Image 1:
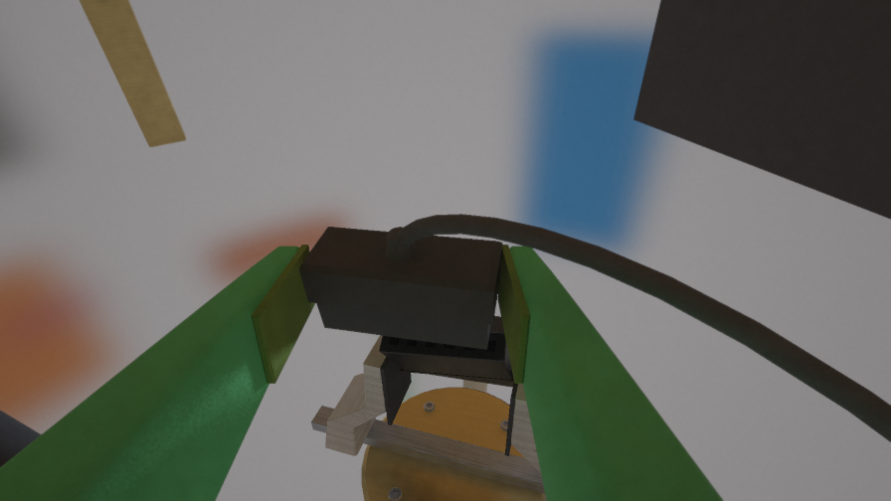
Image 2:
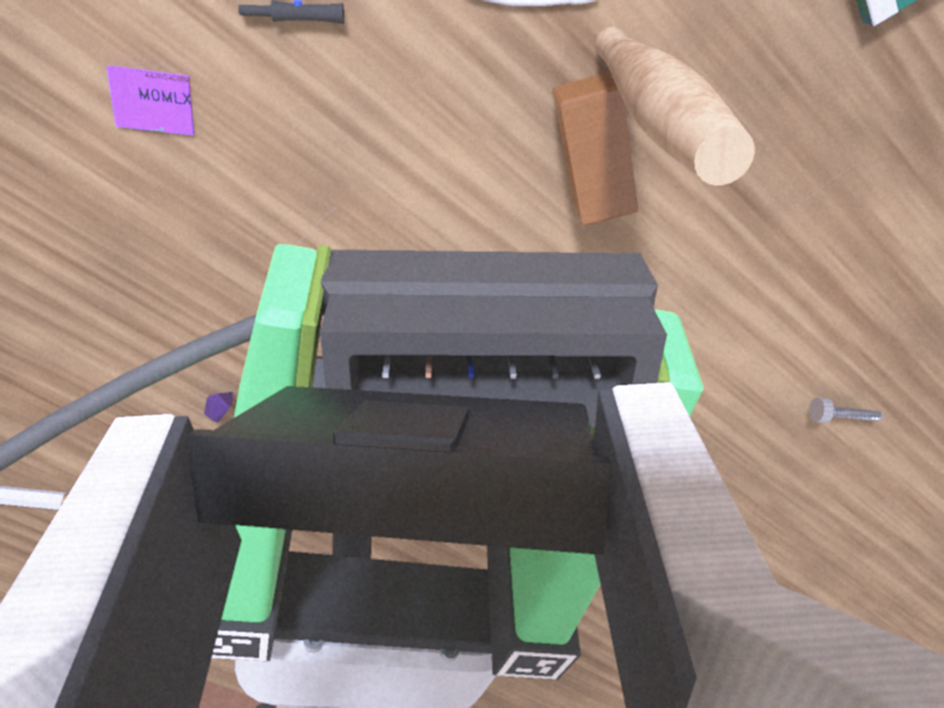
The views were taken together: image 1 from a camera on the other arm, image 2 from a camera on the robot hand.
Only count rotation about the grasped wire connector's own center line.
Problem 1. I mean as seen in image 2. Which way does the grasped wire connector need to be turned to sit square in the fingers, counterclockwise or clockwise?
counterclockwise
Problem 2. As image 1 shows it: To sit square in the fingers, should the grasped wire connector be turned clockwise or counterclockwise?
clockwise
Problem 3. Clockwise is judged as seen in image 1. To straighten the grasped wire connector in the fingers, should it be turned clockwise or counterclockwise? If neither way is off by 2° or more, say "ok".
clockwise
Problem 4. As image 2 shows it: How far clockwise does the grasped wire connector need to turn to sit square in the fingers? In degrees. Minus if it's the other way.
-6
